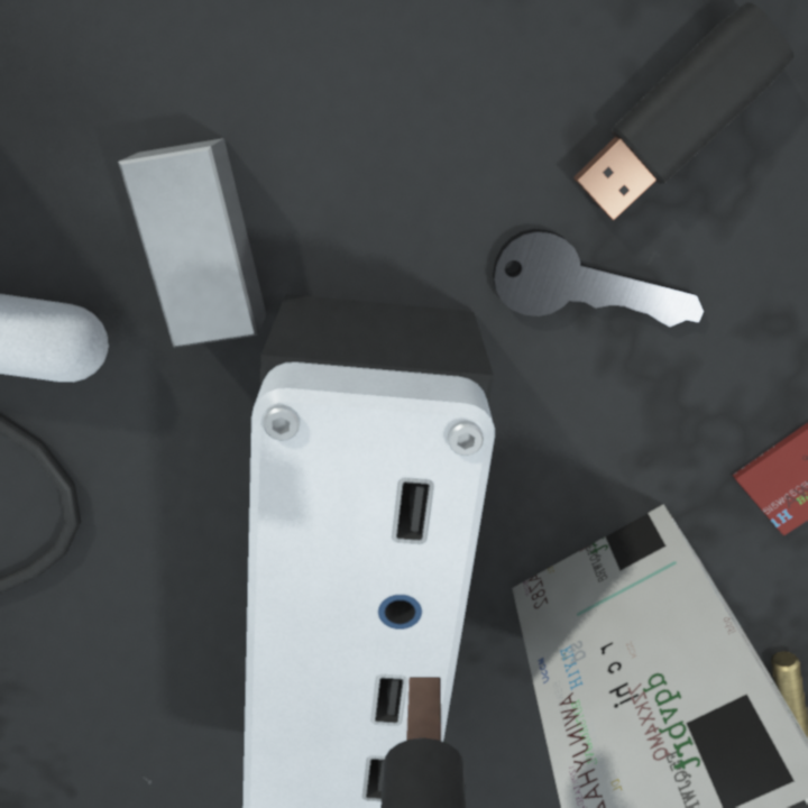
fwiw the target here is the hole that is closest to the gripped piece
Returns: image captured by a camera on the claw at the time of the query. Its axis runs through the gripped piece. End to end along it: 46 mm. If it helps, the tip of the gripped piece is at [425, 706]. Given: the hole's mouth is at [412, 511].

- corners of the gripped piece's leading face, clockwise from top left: [408, 675], [440, 675], [441, 736], [411, 735]
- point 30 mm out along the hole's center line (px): [418, 621]
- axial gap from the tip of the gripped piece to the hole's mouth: 39.1 mm
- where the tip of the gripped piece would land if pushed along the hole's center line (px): [416, 546]
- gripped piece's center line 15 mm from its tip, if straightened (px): [430, 798]
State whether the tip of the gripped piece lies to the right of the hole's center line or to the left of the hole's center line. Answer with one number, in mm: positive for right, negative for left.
0.5
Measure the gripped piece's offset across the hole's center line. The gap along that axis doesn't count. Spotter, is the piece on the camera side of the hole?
No
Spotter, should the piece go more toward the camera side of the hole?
Yes
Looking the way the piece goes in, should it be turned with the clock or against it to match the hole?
With it
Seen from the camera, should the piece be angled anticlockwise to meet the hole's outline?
No
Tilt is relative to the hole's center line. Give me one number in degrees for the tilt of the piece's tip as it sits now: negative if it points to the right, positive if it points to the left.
-3°
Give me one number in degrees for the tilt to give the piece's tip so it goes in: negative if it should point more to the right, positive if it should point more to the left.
+3°
